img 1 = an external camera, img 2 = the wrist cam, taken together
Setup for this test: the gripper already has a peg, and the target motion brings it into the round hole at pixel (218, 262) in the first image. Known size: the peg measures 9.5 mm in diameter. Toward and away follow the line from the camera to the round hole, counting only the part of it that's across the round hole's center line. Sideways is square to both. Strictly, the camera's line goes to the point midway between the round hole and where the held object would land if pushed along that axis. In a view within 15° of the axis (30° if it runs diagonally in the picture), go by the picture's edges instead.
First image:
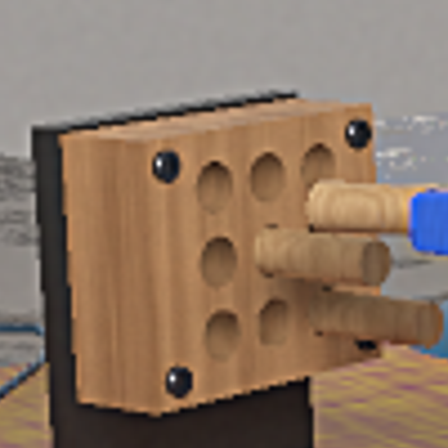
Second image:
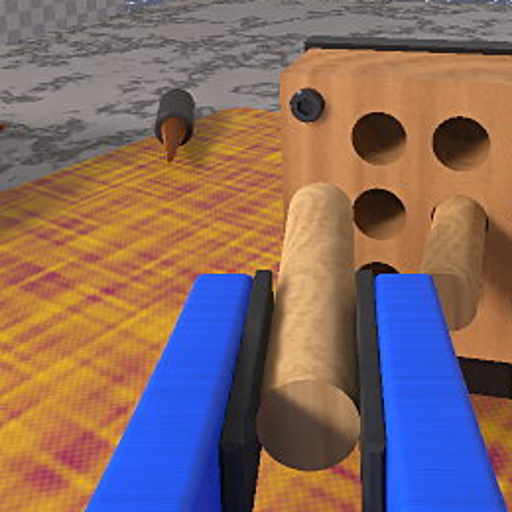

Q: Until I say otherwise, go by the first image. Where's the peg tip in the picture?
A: (320, 206)
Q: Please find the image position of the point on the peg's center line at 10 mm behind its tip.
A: (366, 208)
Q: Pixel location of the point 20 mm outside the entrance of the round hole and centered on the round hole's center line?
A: (291, 270)
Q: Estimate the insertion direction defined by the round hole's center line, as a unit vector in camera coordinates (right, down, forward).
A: [-0.79, -0.11, 0.61]
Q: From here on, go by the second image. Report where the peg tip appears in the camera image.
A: (321, 212)
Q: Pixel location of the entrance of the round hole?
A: (379, 214)
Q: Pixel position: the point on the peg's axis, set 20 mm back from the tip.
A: (316, 282)
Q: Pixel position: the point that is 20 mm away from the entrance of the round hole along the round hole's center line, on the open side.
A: (358, 265)
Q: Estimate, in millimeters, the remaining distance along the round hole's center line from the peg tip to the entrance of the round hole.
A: 31.4 mm
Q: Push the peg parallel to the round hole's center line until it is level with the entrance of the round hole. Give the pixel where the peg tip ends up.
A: (362, 142)
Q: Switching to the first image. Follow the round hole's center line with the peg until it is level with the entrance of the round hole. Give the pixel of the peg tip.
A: (203, 194)
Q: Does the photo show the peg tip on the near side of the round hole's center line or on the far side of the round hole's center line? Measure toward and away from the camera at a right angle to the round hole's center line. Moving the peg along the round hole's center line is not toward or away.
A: near side
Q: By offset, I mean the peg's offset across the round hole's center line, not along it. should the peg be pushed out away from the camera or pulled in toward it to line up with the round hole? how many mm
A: pushed out away from the camera, 6.0 mm
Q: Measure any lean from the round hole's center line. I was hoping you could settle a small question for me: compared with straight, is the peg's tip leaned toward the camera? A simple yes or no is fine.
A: Yes
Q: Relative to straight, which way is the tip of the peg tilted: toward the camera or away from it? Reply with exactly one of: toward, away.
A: toward
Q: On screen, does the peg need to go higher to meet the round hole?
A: No
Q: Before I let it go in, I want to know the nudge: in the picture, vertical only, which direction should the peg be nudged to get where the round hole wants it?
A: Down
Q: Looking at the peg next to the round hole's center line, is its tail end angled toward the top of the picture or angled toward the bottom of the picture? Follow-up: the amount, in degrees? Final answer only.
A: 2 deg up
